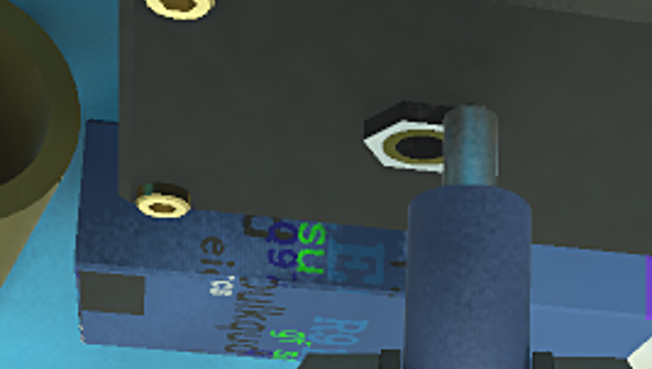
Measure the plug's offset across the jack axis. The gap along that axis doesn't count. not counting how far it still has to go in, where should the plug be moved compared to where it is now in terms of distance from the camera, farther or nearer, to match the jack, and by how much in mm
farther, 11 mm

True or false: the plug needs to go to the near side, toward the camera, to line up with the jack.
False

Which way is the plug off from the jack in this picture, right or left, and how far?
Right, 5 mm

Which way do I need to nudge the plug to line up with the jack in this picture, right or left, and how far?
Left, 5 mm

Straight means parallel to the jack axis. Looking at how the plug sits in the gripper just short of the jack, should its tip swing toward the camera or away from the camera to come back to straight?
Its tip should swing 2° toward the camera.
